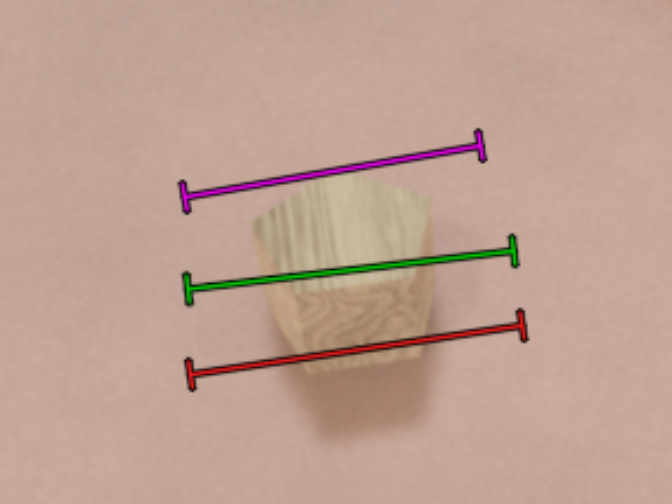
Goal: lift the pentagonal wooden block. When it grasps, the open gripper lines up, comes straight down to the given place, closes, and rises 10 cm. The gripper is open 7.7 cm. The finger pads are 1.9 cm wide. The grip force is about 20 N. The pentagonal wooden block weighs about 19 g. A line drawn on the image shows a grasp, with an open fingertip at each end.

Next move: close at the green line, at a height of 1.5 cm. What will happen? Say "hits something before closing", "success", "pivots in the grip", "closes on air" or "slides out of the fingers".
success
